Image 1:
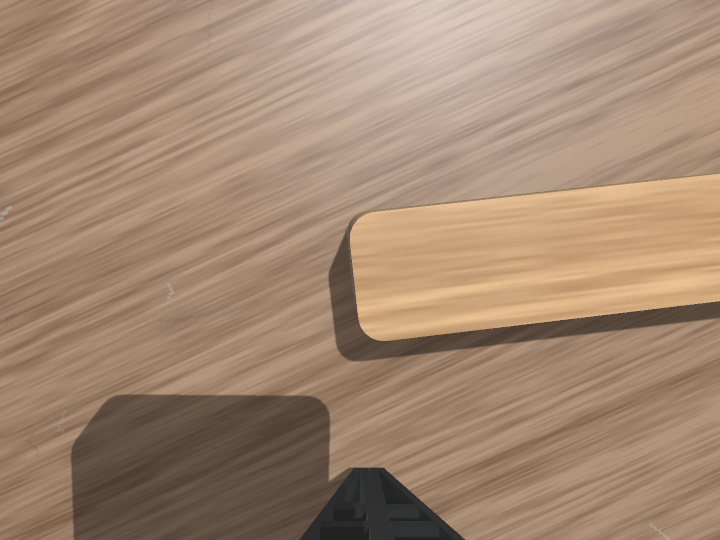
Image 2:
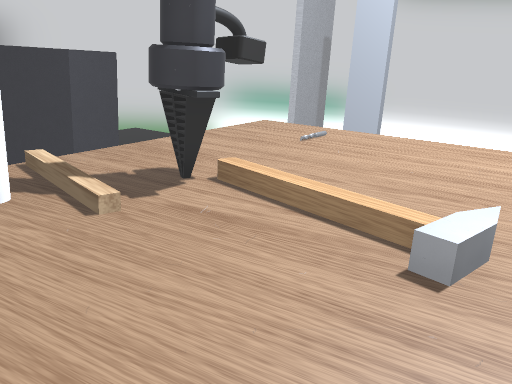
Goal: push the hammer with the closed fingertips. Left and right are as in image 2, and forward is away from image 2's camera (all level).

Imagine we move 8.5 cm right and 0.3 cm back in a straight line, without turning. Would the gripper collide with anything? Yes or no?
Yes
